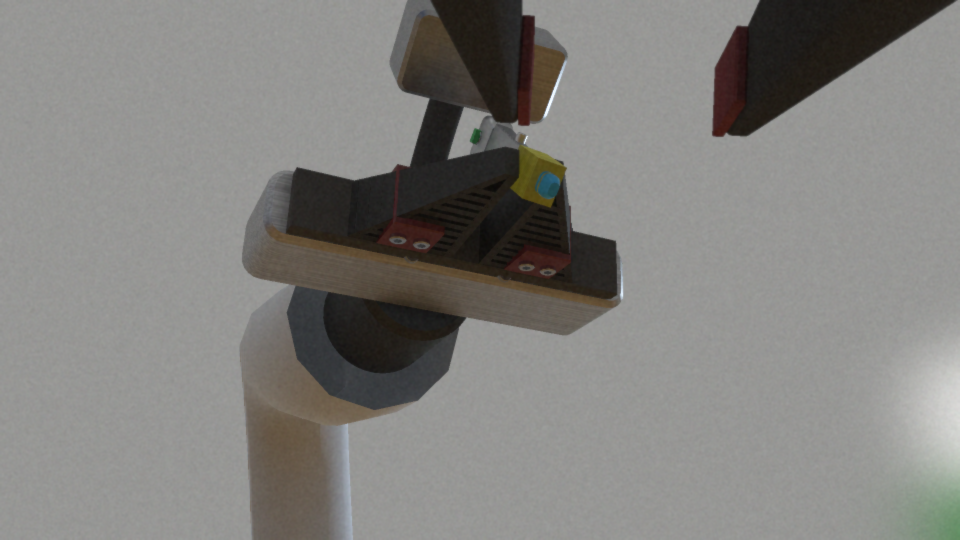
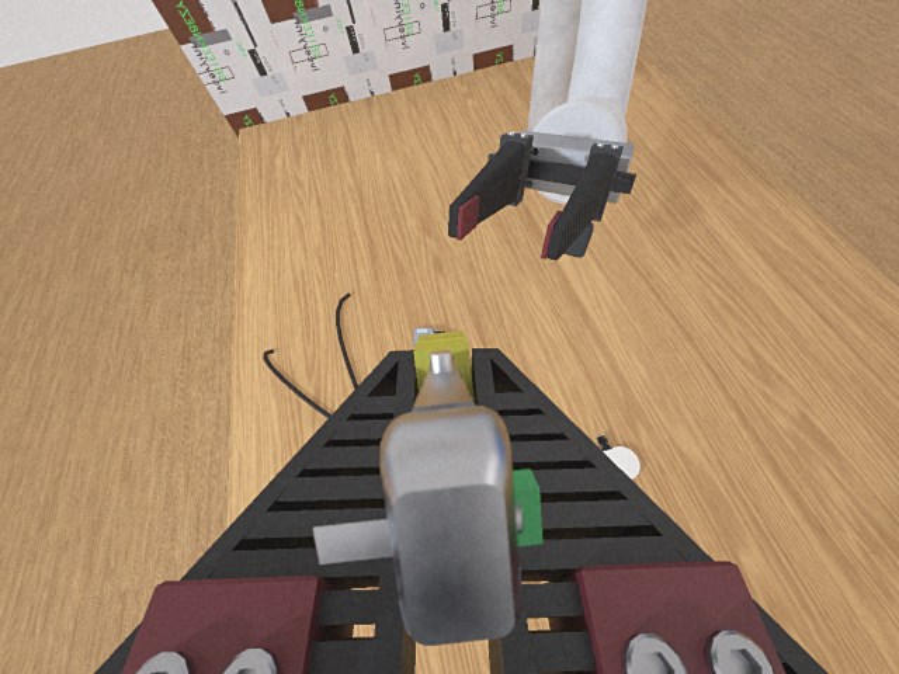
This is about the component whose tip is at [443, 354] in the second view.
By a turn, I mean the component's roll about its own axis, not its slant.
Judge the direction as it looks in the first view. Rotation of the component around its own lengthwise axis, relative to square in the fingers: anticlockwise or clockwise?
Clockwise
